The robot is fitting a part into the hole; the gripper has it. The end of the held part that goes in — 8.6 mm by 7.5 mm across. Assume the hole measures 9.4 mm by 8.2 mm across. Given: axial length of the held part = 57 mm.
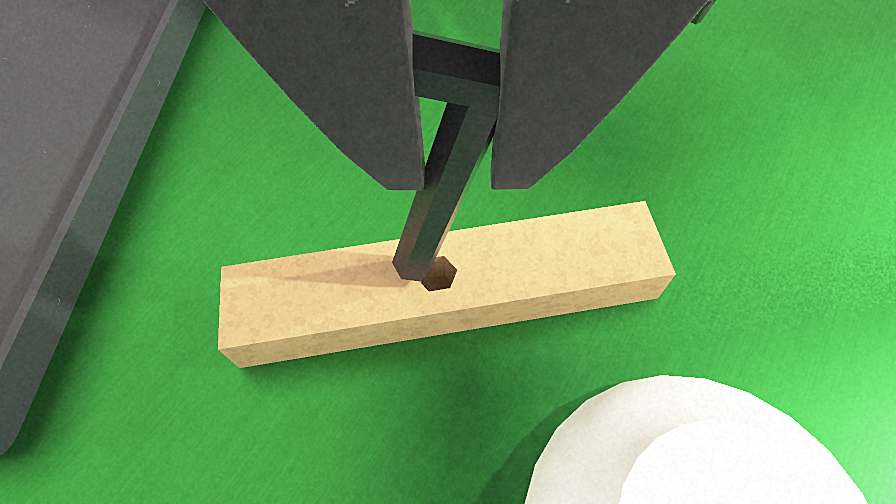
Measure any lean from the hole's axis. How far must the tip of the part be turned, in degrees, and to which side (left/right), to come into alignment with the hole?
16.2 degrees, right
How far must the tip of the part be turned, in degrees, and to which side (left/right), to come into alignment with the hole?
16.2 degrees, right
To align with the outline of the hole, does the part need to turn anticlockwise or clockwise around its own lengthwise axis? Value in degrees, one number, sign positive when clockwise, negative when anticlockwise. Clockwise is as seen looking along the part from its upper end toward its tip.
-9.7
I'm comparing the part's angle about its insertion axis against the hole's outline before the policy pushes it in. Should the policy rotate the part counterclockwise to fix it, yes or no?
Yes.
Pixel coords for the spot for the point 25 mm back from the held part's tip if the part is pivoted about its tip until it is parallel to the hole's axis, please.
[399, 199]
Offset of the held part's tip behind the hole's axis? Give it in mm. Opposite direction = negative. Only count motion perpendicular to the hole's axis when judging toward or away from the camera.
1.0
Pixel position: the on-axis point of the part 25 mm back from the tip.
[439, 198]
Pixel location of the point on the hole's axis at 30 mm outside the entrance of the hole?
[429, 194]
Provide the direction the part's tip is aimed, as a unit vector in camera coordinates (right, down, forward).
[-0.25, 0.51, 0.82]
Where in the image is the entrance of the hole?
[436, 273]
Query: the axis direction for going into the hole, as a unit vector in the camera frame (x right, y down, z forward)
[0.02, 0.49, 0.87]
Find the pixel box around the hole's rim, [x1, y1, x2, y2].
[416, 256, 456, 291]
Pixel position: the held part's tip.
[411, 266]
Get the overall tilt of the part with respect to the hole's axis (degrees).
16.2
